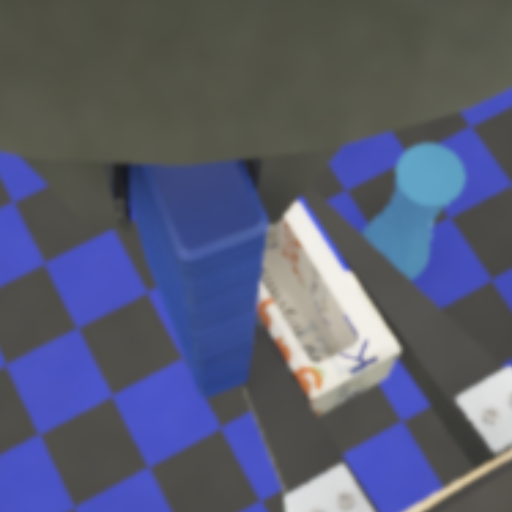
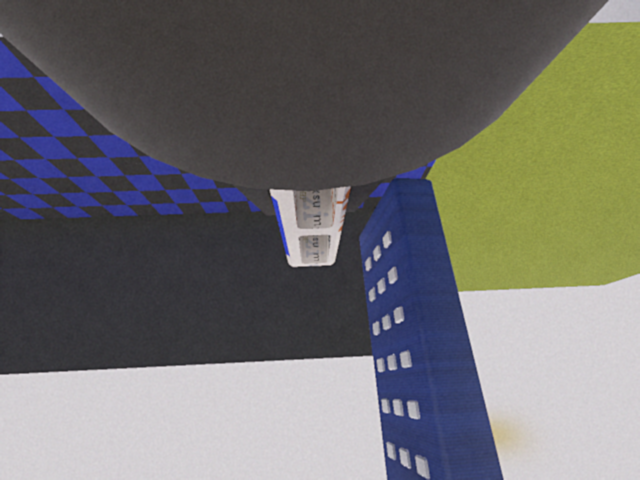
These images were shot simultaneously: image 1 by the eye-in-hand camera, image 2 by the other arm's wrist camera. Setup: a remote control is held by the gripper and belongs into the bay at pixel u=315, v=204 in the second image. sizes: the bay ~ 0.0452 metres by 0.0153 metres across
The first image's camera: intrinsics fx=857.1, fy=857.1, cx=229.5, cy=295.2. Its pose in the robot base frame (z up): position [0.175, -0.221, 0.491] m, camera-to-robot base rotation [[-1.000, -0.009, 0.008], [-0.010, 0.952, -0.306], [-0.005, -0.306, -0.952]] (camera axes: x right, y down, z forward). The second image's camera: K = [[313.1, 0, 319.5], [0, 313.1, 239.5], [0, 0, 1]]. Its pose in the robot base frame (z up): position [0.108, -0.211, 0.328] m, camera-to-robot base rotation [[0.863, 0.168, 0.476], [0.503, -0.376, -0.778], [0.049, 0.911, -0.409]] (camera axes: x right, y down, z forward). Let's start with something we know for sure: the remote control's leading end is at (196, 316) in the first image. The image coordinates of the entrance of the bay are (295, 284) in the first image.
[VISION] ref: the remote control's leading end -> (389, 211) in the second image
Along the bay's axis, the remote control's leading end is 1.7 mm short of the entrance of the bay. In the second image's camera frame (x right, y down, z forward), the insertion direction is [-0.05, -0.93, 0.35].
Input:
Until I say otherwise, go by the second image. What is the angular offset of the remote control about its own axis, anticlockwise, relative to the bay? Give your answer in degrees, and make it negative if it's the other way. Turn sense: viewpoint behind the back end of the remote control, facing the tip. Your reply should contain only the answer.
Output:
-7
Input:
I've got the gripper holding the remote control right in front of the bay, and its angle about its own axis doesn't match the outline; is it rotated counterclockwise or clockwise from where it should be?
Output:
It's rotated 7° clockwise from where it should be.
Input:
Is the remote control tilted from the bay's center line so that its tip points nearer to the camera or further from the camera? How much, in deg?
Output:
4° further
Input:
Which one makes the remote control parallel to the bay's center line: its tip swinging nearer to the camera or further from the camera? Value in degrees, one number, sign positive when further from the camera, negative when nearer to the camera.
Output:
-4
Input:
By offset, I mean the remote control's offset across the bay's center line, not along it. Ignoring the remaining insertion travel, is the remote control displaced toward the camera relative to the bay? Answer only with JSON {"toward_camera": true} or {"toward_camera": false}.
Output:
{"toward_camera": false}
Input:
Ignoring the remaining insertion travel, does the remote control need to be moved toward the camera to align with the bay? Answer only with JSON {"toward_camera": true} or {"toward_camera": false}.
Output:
{"toward_camera": true}
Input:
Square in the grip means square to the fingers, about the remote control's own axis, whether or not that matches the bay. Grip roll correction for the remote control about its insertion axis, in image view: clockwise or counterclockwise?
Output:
clockwise
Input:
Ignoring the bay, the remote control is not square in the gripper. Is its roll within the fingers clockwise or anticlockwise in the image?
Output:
Anticlockwise
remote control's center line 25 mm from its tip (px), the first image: (192, 288)
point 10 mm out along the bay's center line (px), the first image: (296, 270)
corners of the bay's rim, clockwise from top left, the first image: (231, 231), (278, 206), (363, 340), (313, 367)
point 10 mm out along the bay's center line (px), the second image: (316, 229)
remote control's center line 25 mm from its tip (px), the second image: (400, 274)
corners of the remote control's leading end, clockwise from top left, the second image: (394, 177), (428, 179), (386, 235), (361, 235)
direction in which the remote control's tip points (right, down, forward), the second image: [-0.05, -0.90, 0.43]
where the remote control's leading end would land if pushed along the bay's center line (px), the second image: (389, 207)
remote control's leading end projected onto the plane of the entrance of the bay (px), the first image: (196, 318)
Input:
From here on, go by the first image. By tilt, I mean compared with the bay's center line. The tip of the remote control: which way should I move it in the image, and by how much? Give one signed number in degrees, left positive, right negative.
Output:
-2°
